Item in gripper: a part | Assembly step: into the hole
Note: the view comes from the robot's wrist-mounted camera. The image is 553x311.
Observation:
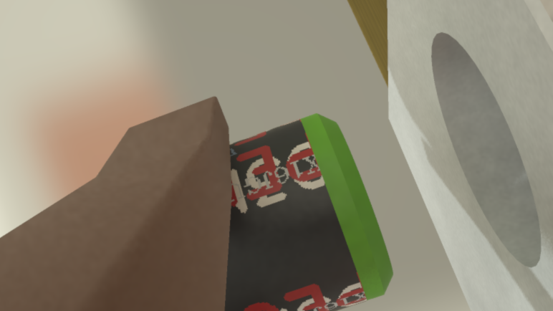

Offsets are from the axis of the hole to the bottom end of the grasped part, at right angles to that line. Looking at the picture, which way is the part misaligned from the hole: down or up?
Down

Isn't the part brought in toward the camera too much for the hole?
No

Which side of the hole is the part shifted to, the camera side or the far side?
The far side, 2 mm.

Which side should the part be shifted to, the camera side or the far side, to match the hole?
The camera side, 2 mm.
